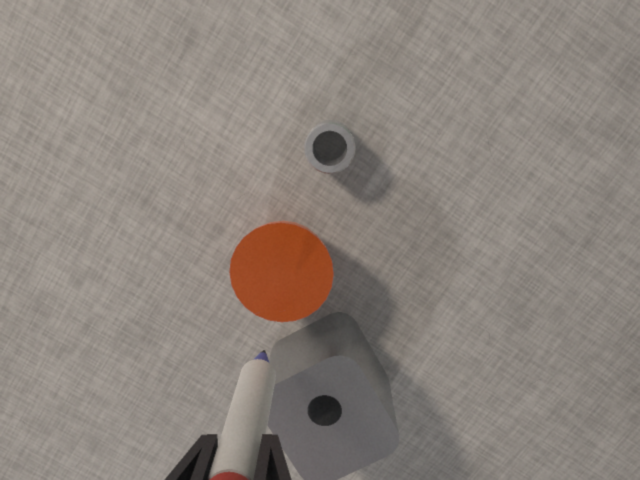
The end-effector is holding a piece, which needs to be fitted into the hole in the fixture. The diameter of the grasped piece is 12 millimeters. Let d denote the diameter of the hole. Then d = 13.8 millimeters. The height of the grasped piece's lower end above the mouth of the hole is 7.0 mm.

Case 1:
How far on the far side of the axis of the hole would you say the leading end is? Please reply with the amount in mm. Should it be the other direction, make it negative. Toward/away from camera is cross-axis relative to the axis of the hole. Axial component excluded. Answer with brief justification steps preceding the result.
Leading end at (263, 351), hole at (324, 410)
Gap along the axis ≈ 7.0 mm
Pushed straight in, it lands at (266, 343)
Its miss has a component of 58.5 px nearer to the camera
Scale that way ≈ 2.32 px/mm
Offset = 58.5 / 2.32 = 25.2 mm
Answer: -25.2
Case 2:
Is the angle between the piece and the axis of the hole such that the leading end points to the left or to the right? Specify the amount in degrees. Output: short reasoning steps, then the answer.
Leading end at (263, 351)
50 mm back along its center line: (246, 425)
If it were straight, that would be at (242, 426)
The difference has a component of 3.4 px to the right
At about 3.47 px/mm, that's 3.4 / 3.47 = 1.0 mm
Its rear end leans asin(1.0 / 50) = 1° that way, so its leading end points to the left
Answer: 1° left
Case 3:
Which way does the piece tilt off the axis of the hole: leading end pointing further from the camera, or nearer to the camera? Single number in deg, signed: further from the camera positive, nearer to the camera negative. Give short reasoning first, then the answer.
If it were straight, the piece would be seen about 26° from end-on
It's seen about 26° from end-on
Its rear end leans 26 - 26 = 0°
Answer: 0
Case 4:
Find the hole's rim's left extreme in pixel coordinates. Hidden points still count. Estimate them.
(307, 408)
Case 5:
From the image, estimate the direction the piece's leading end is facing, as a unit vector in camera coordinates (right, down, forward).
[0.00, -0.26, 0.97]
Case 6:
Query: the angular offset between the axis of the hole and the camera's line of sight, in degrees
31
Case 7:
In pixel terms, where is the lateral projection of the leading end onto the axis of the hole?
(324, 420)
